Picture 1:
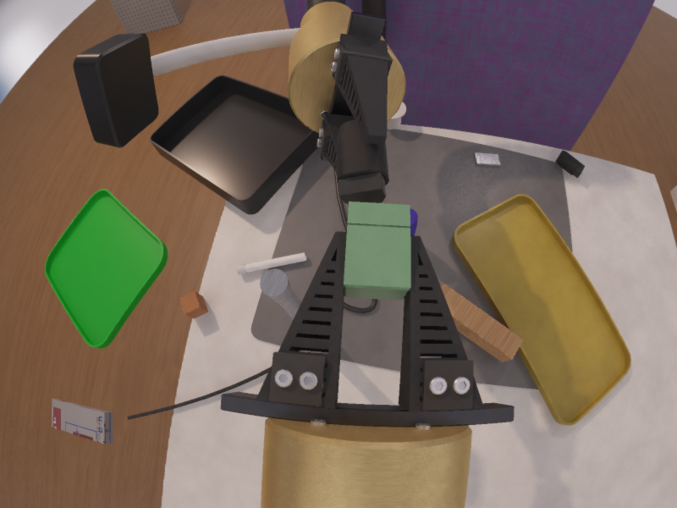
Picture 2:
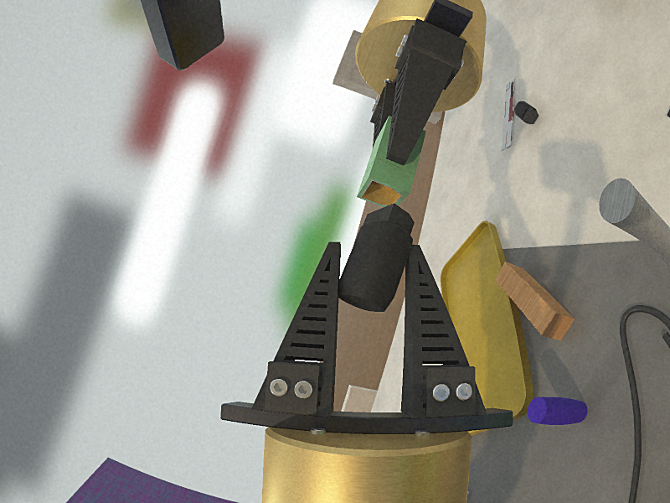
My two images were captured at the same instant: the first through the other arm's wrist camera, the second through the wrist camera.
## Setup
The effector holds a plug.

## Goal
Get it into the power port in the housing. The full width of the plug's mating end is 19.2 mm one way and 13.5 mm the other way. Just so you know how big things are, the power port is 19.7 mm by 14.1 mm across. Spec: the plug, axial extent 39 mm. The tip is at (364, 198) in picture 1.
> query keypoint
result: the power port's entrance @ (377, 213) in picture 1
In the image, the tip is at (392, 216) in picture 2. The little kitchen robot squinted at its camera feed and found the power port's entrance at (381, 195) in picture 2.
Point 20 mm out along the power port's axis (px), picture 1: (378, 173)
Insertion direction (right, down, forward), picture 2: [0.31, -0.92, 0.23]
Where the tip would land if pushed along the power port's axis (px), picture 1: (363, 219)
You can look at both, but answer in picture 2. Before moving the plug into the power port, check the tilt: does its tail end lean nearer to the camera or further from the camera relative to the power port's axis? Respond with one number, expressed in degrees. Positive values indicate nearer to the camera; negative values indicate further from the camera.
5
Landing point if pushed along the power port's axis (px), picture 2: (398, 195)
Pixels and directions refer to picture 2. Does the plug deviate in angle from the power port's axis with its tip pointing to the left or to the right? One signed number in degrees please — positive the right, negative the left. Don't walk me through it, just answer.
3
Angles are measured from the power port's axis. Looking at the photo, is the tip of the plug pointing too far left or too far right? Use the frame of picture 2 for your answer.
It's pointing too far right.
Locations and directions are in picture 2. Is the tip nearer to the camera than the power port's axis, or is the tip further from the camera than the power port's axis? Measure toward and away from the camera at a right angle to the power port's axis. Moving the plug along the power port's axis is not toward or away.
Nearer
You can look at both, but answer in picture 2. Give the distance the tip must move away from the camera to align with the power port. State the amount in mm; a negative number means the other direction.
4.5
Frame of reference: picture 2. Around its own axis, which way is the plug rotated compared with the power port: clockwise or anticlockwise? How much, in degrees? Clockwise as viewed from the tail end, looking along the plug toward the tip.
Clockwise, 18°
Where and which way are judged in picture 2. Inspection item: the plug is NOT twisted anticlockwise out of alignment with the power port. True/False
True
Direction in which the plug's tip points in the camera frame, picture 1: [0.02, 0.96, -0.27]
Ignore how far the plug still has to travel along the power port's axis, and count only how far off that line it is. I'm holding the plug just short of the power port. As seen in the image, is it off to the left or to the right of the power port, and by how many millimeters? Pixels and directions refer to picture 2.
To the right, 7.1 mm
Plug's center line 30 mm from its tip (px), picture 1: (361, 143)
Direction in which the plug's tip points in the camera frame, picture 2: [0.37, -0.88, 0.32]
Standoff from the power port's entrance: 10.1 mm
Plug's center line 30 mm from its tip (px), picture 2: (368, 282)
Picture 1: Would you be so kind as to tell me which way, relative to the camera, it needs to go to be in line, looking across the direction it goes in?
Toward the camera
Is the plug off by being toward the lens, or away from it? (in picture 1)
Away from the lens, 5.9 mm.
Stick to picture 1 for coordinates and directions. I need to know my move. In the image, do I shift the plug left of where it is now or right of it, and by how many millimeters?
Right of it, 6.0 mm
